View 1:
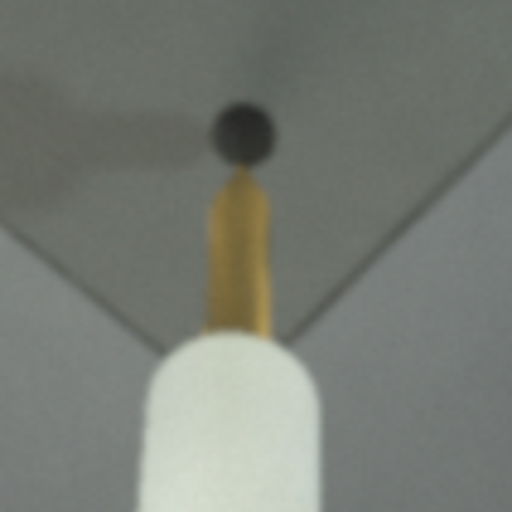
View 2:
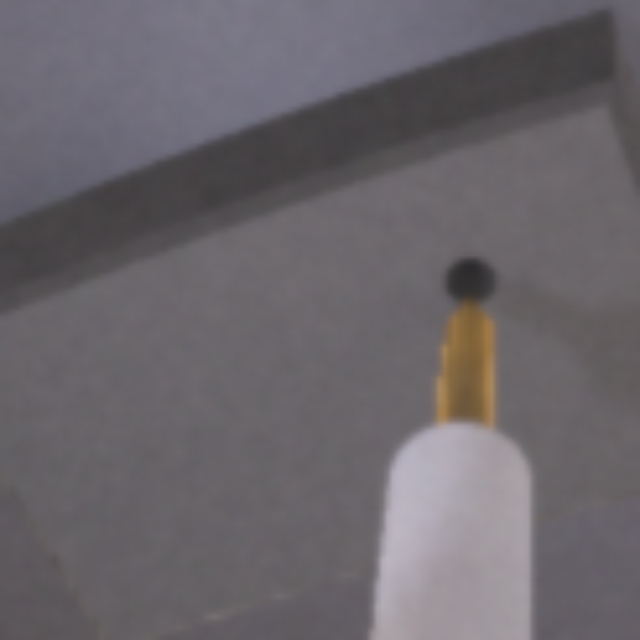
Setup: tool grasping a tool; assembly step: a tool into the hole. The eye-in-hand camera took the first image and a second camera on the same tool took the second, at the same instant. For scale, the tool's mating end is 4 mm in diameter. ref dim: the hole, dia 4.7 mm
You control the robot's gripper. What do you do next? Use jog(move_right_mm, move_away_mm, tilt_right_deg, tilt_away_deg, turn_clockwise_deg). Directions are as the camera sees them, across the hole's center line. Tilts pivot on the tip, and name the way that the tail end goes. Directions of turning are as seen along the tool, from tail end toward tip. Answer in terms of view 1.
jog(0.0, -0.3, 0, 0, 0)
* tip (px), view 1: (242, 169)
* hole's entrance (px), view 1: (243, 136)
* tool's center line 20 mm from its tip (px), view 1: (236, 324)
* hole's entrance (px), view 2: (470, 281)
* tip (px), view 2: (471, 299)
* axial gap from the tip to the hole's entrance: 4 mm
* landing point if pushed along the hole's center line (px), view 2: (472, 278)
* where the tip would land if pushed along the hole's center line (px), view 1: (243, 140)
